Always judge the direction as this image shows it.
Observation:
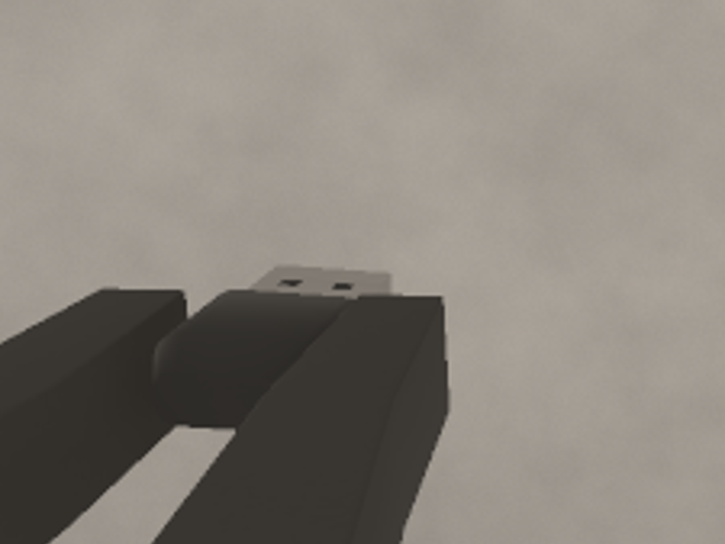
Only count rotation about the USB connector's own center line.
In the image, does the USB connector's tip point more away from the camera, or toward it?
away

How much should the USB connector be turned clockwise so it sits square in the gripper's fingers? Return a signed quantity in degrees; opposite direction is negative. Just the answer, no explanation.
-3
